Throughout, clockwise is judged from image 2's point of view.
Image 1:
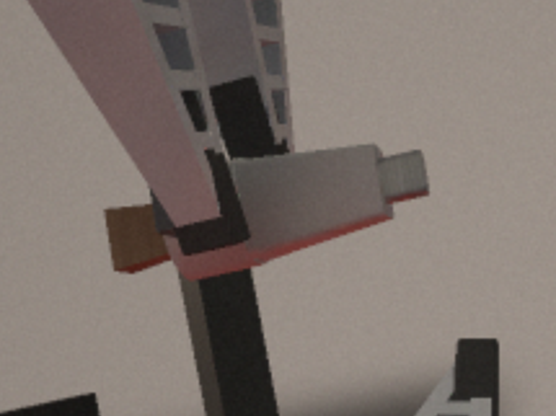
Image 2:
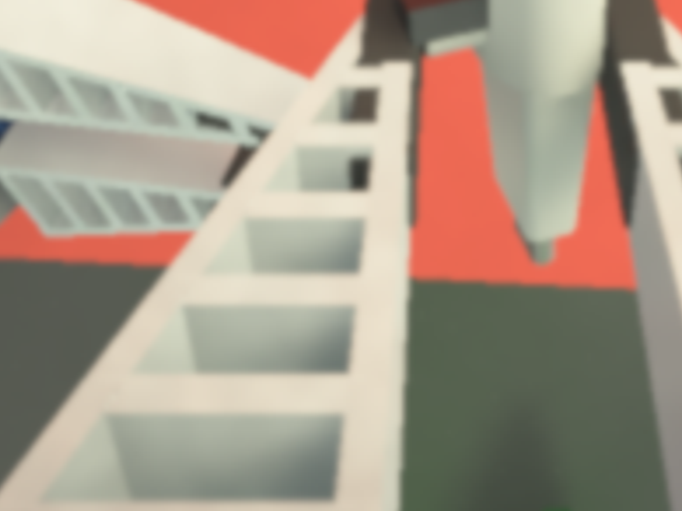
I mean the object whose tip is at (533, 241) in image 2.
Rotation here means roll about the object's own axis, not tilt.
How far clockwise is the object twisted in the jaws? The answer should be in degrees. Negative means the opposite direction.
-18

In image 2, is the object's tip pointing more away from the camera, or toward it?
Away

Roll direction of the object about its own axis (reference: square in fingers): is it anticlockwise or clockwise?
Anticlockwise
